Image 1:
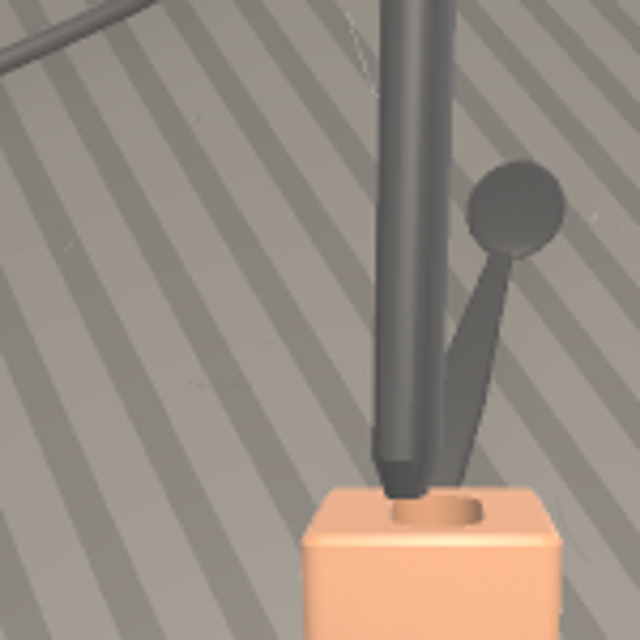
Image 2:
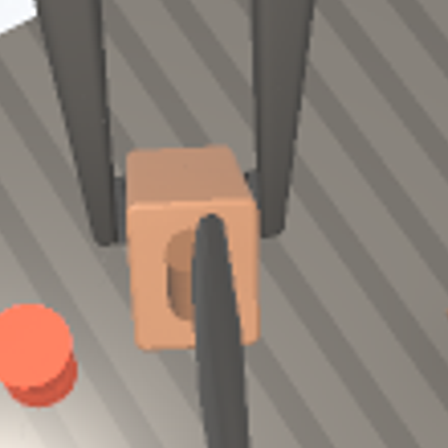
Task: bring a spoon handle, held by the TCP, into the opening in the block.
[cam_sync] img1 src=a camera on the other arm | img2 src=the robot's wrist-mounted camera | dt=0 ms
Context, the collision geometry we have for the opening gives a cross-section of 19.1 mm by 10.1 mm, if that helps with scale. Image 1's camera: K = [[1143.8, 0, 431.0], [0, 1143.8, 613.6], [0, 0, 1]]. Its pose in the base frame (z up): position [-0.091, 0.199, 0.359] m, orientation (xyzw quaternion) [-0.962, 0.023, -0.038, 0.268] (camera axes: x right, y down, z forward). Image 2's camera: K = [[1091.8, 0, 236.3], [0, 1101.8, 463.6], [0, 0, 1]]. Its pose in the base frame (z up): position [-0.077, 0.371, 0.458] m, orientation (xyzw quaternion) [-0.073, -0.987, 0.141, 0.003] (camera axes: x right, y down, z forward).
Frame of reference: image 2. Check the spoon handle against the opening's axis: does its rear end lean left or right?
left
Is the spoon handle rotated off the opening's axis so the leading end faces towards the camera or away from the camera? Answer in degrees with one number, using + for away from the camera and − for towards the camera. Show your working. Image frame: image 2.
Leading end at (206, 243)
50 mm back along its center line: (219, 354)
If it were straight, that would be at (227, 330)
The difference has a component of 22.4 px away from the camera
At about 6.09 px/mm, that's 22.4 / 6.09 = 3.7 mm
Its rear end leans asin(3.7 / 50) = 4° that way, so its leading end points towards the camera
=> -4
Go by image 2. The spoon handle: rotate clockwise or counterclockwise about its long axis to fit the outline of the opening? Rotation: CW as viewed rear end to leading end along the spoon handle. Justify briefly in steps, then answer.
Across its leading end, its midline runs from (198, 242) to (215, 244)
Matched to the opening, that would run from (198, 243) to (215, 242)
So it's rolled about 10° clockwise
=> counterclockwise
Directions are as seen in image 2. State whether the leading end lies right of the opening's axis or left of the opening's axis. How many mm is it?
4.2 mm right
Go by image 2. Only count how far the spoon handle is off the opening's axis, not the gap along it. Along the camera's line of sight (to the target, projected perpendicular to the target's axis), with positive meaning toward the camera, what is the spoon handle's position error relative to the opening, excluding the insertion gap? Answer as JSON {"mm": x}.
{"mm": 6.7}
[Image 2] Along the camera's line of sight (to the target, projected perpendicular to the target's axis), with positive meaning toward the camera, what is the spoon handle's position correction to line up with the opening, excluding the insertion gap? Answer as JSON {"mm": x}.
{"mm": -6.7}
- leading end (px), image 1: (407, 495)
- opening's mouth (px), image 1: (437, 510)
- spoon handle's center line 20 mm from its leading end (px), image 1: (412, 294)
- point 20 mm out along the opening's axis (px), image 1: (437, 321)
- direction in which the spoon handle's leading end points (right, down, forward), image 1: [-0.03, 0.98, 0.19]
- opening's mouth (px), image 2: (192, 276)
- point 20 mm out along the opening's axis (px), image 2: (197, 308)
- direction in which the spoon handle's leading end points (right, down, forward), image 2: [-0.06, -0.52, 0.85]
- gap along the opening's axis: 2.9 mm
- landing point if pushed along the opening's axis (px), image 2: (205, 239)
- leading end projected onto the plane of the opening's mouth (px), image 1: (407, 523)
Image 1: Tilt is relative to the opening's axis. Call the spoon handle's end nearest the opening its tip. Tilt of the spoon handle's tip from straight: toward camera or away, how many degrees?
Toward, 5°
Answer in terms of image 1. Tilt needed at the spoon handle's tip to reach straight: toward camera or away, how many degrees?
Away, 5°
